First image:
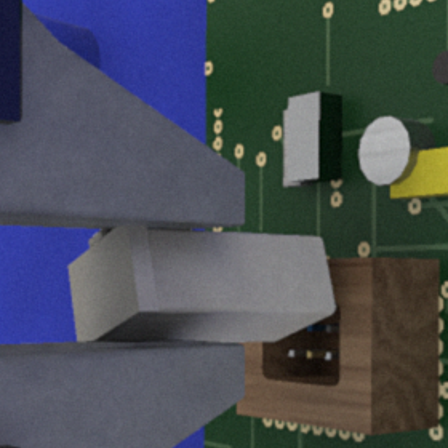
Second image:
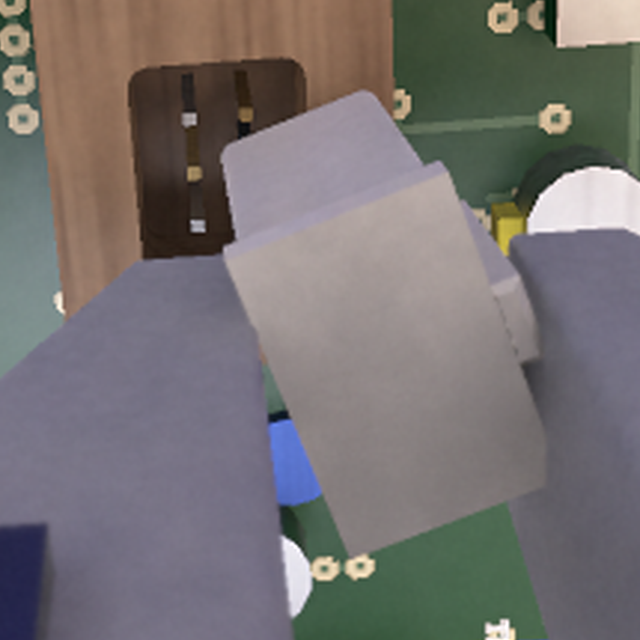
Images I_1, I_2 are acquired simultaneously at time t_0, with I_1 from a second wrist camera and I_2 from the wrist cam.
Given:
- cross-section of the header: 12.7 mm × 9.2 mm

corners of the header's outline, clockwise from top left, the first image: [262, 299], [340, 300], [340, 387], [261, 378]
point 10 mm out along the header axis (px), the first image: [229, 344]
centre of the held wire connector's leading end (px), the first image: [297, 290]
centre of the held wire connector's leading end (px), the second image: [335, 222]

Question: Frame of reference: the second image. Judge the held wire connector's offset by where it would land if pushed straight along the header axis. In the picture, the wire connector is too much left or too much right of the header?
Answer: Too much right

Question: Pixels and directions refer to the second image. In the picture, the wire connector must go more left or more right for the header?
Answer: More left
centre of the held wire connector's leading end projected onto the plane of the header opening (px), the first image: [312, 290]

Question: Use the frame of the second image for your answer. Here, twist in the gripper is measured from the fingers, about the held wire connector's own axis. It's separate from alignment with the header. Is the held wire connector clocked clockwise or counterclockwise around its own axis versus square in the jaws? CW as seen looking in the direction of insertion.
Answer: counterclockwise

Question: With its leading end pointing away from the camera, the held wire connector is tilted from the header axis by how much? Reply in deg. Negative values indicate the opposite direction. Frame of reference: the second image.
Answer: 5.3

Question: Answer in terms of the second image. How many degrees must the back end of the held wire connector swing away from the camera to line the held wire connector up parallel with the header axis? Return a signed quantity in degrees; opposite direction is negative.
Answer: 5.3

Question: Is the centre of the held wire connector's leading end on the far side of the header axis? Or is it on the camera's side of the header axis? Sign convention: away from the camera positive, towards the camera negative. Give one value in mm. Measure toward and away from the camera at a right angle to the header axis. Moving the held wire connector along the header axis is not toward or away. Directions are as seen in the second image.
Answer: 2.7
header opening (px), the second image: [223, 180]

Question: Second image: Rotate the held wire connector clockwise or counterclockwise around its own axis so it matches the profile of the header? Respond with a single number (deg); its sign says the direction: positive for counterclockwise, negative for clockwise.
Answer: -18.1
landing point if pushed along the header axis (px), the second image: [331, 208]
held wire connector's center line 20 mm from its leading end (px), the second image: [385, 343]
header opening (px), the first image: [299, 341]
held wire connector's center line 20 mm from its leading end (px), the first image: [134, 287]

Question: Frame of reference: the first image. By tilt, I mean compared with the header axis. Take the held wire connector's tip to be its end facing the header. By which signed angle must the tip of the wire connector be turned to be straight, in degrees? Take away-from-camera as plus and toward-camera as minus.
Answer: +5.4°

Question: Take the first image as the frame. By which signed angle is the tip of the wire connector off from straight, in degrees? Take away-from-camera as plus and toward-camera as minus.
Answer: -5.4°
